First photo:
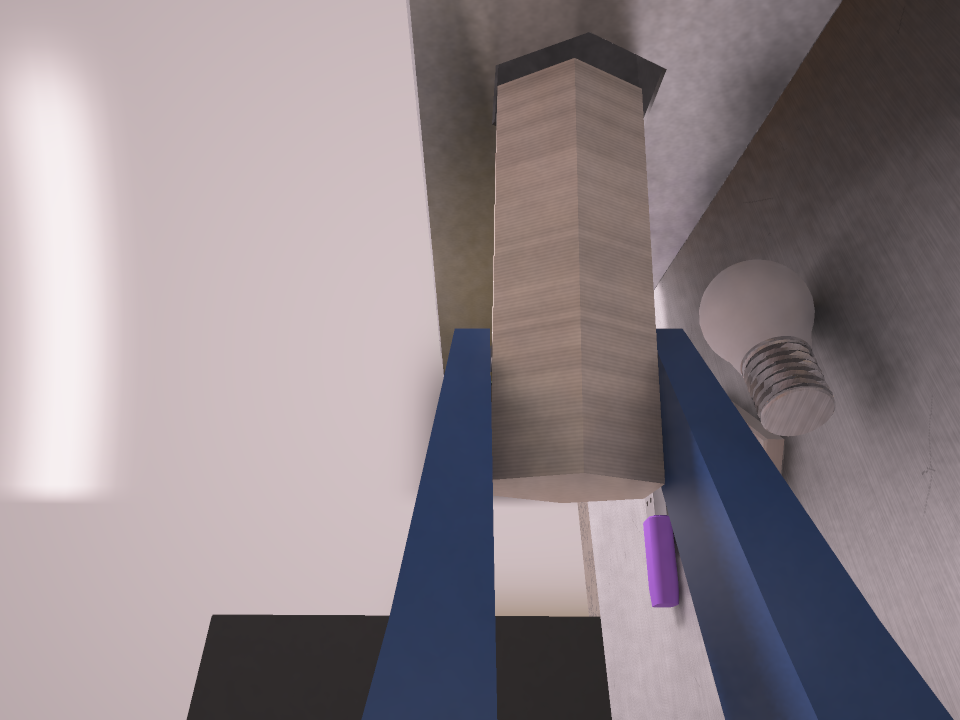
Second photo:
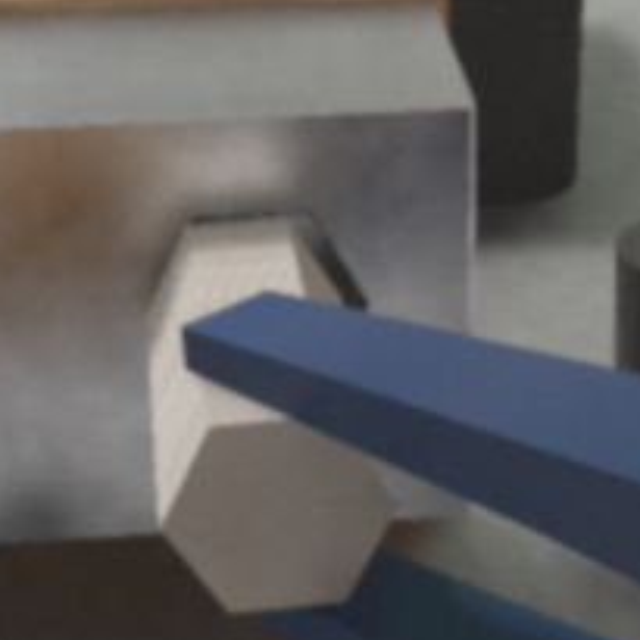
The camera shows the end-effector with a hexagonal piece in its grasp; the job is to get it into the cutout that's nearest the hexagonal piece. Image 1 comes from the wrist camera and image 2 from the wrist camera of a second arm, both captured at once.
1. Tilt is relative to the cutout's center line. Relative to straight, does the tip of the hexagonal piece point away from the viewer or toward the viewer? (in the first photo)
away
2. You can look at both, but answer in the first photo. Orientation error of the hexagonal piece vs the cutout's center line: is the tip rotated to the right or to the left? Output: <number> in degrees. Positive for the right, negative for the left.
+0.7
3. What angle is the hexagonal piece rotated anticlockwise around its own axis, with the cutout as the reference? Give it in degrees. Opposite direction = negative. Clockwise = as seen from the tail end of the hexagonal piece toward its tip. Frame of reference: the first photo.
+1.5
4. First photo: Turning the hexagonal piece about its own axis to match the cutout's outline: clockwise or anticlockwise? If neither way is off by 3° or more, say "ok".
ok
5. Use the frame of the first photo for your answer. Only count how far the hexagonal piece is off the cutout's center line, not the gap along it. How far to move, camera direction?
1.7 mm toward the camera.
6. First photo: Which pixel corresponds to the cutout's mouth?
[574, 98]
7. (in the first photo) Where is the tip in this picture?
[565, 114]
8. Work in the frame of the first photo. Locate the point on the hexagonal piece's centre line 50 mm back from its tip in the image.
[570, 422]
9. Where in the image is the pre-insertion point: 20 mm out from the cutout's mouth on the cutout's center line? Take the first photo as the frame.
[578, 213]
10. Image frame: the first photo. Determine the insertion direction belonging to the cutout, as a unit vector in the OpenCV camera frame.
[0.01, -0.96, 0.30]
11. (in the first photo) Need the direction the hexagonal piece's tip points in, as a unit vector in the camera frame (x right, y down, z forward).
[0.02, -0.94, 0.33]
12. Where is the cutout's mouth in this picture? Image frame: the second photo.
[258, 309]
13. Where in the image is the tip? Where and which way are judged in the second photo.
[244, 305]
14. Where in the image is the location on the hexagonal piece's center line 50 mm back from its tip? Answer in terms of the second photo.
[273, 477]
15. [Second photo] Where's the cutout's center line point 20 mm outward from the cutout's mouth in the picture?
[264, 373]
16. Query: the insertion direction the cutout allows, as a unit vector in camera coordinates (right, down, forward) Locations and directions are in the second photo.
[-0.10, -0.60, 0.80]
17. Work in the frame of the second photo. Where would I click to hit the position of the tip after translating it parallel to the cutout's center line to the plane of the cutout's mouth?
[243, 301]
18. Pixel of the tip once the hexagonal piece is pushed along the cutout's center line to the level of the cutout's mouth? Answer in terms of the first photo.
[565, 105]
